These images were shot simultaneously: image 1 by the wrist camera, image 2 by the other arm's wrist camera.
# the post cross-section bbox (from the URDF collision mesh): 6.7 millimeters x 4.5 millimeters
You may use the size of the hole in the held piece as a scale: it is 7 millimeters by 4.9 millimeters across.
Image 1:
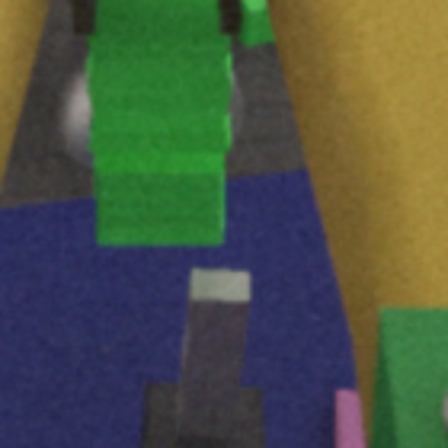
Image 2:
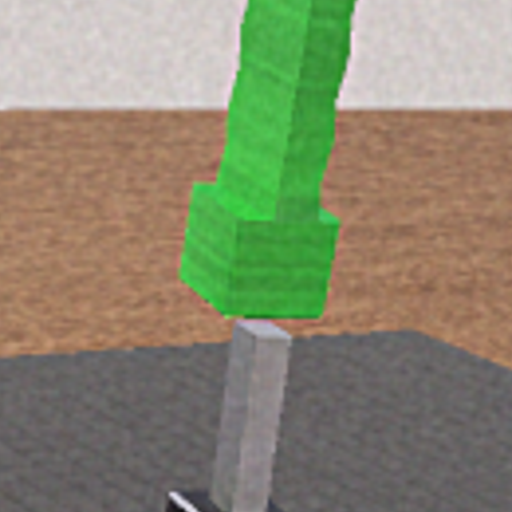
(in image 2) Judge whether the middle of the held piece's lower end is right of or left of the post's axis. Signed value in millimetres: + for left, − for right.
+2.0
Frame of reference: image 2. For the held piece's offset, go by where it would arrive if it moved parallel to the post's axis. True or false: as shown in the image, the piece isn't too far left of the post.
False
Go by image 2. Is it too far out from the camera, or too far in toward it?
Too far in toward the camera, 9.3 mm.
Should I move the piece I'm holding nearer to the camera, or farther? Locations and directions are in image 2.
I should move it farther.
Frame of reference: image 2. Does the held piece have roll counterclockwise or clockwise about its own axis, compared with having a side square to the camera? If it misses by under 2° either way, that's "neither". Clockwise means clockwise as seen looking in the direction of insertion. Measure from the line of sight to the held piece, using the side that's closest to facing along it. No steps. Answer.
counterclockwise
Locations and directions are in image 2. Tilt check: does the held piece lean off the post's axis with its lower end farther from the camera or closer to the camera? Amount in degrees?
farther, 4°
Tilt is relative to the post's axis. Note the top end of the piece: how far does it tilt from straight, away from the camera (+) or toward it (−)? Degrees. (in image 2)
-4°
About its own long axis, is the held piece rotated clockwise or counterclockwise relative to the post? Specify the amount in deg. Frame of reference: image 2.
0°
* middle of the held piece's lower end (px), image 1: (159, 208)
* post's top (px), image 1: (220, 285)
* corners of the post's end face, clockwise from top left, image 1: (191, 269), (248, 272), (250, 301), (192, 298)
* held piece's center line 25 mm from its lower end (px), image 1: (159, 38)
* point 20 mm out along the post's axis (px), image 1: (236, 152)
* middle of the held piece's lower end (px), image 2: (249, 298)
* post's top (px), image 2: (262, 328)
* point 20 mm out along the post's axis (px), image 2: (287, 158)
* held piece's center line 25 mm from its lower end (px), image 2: (287, 75)
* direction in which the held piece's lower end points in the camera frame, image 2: [-0.10, 0.88, 0.46]
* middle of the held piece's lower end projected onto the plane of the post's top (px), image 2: (242, 345)
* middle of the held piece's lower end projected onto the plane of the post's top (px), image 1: (156, 243)
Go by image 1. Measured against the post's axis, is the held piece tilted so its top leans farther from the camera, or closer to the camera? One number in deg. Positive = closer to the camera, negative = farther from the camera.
+1
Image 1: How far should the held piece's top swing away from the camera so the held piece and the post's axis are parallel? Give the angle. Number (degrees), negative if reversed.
+1
